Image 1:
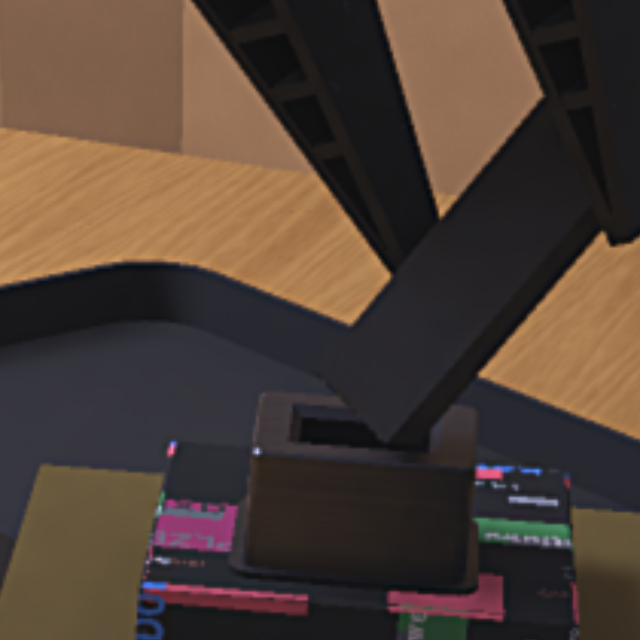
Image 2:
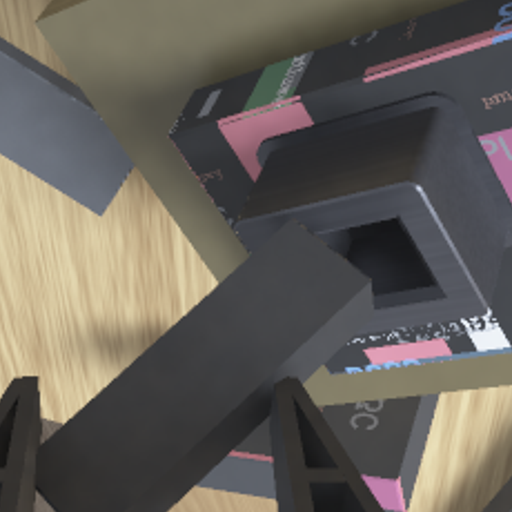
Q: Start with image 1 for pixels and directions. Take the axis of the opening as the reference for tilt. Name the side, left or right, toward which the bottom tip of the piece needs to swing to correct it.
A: right

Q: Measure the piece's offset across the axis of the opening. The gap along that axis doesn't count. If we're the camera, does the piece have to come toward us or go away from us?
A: away from us

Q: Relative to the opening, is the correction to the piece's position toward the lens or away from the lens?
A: Away from the lens

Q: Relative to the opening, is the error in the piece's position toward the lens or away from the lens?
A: Toward the lens
